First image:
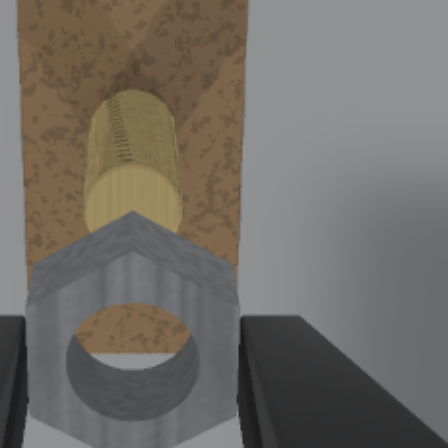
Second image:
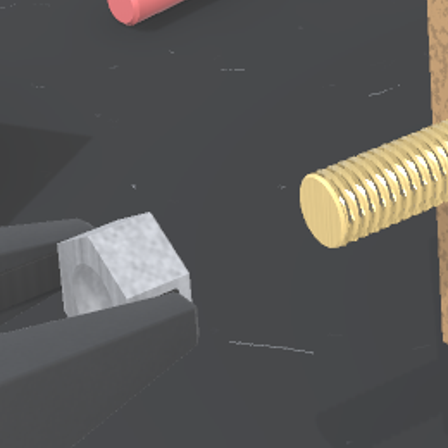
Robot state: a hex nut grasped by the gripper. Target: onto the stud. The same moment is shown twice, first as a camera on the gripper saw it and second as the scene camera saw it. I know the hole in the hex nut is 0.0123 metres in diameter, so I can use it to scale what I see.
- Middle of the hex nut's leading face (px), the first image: (132, 314)
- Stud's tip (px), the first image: (132, 211)
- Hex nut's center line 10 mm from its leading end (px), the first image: (132, 362)
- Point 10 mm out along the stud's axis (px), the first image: (132, 244)
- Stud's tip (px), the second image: (320, 212)
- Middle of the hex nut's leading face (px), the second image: (157, 279)
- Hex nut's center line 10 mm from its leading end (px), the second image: (96, 304)
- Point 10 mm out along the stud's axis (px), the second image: (263, 235)
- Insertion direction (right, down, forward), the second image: [0.78, -0.25, 0.57]
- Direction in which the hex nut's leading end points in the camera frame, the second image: [0.78, -0.25, 0.57]
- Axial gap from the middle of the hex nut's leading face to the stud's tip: 28.1 mm
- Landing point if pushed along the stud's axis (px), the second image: (320, 212)
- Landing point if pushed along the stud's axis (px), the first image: (132, 211)
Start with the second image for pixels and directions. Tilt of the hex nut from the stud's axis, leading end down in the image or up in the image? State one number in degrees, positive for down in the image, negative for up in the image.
0.0
